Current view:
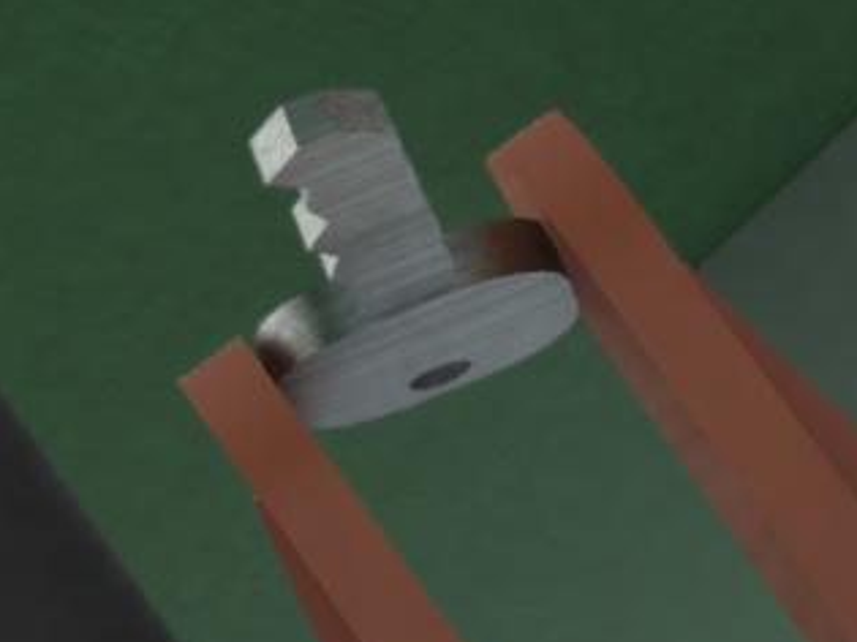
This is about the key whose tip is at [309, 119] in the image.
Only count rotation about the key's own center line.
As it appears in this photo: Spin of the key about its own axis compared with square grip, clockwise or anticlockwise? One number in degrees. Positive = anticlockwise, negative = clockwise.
-15
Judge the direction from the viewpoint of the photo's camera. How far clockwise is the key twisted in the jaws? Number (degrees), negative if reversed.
15
